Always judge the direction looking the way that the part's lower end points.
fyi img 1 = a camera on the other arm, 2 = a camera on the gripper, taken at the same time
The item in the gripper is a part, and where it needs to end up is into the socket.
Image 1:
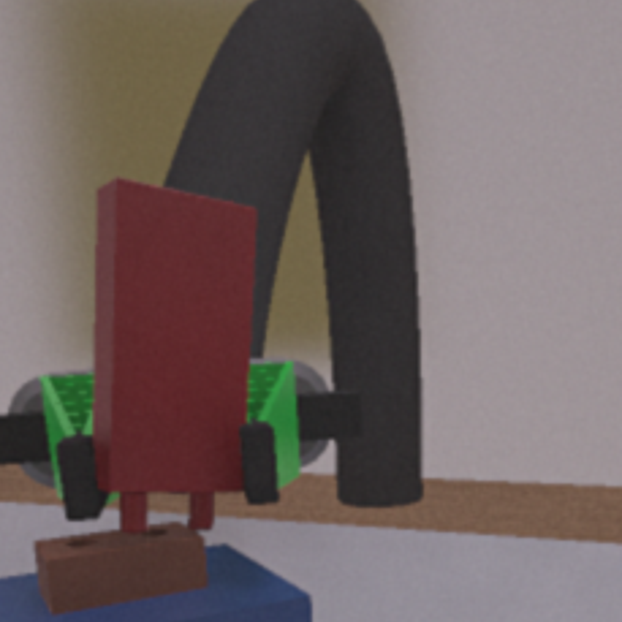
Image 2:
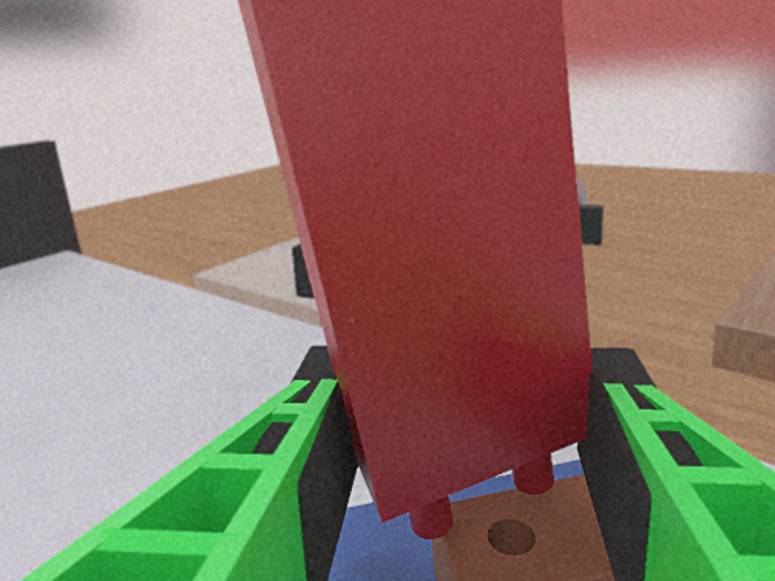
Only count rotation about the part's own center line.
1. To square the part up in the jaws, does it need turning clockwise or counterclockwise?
Clockwise
